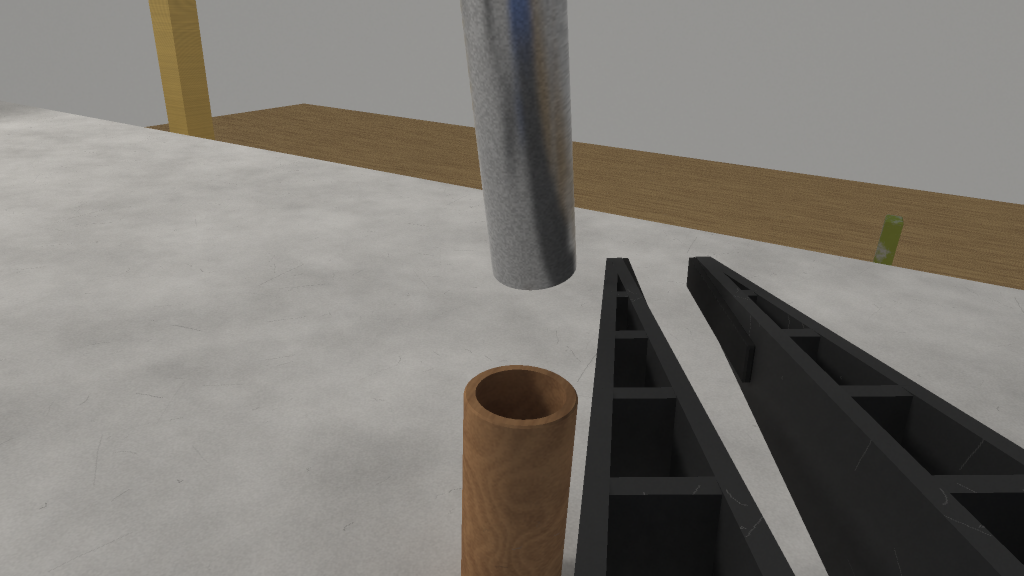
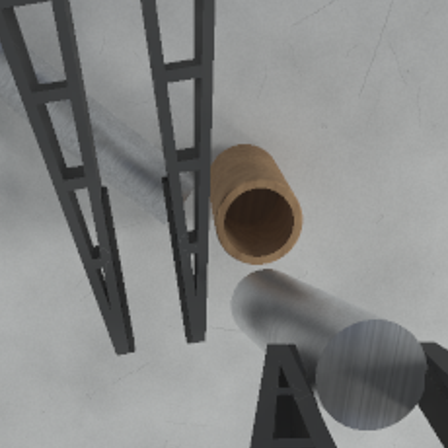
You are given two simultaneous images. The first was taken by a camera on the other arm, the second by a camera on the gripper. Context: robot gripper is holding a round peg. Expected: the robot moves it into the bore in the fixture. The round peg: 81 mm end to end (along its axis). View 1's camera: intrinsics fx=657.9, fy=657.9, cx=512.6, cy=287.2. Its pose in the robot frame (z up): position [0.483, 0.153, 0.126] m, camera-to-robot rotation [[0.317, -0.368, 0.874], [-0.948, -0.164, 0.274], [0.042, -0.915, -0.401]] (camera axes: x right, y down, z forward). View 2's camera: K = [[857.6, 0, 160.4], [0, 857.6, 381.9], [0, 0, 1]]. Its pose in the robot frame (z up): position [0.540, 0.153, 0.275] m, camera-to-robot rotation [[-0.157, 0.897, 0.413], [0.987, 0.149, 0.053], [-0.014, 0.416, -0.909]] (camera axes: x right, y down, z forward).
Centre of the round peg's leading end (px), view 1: (534, 266)
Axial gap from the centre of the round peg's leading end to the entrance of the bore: 21 mm
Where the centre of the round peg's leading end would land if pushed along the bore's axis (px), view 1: (528, 356)
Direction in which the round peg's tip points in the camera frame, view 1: [0.08, 0.82, 0.56]
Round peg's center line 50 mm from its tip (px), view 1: (514, 9)
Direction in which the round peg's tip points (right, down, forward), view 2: [-0.08, -0.22, 0.97]
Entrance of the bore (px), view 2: (259, 223)
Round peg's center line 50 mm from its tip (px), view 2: (319, 340)
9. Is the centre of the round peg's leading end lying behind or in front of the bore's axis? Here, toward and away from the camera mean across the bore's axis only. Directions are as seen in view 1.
Behind
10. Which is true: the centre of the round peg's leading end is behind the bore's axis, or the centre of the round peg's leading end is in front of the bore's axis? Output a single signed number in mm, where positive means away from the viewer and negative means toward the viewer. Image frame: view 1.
15
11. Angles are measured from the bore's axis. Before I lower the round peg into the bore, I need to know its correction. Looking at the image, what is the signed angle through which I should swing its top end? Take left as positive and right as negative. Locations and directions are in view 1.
-7°
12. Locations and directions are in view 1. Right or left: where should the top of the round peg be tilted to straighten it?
right
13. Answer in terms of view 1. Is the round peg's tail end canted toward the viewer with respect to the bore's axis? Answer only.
Yes
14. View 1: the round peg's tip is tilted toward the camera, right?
no
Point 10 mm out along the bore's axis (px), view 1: (523, 349)
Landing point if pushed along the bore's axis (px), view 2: (258, 278)
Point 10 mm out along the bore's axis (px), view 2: (262, 232)
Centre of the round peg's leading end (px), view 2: (266, 304)
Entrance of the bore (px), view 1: (520, 393)
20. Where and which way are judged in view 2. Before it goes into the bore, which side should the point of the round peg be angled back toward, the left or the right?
It should be angled back toward the right.
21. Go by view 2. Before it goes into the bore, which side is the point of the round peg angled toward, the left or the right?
It's angled toward the left.
